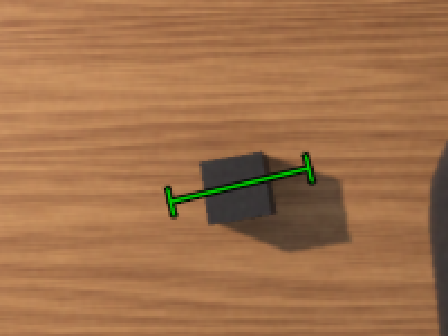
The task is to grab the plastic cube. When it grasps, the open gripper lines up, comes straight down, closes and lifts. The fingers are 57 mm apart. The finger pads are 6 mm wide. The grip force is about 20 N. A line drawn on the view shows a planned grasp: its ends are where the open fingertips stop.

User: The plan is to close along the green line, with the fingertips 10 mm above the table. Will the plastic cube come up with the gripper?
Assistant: Yes
